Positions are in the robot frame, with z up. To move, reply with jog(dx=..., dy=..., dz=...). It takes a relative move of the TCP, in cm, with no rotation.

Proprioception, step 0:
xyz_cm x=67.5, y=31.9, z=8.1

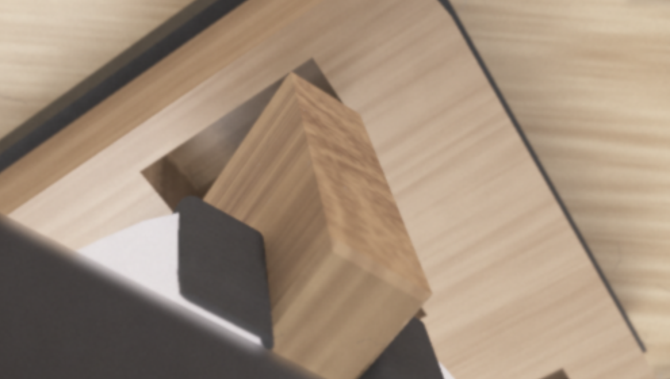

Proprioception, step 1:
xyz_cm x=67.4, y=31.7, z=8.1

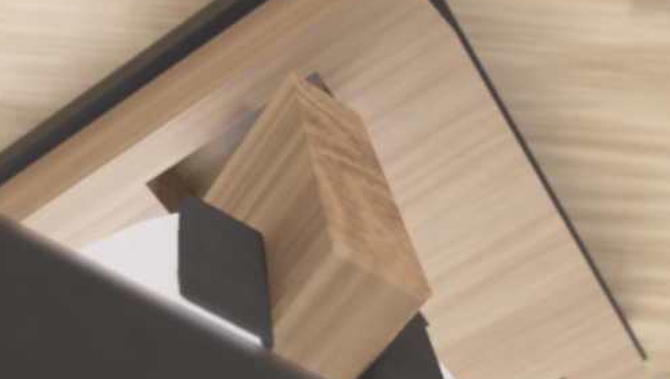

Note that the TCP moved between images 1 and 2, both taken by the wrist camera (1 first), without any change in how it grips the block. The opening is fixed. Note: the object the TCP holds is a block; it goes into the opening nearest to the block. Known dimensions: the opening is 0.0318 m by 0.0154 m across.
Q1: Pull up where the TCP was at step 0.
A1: x=67.5, y=31.9, z=8.1
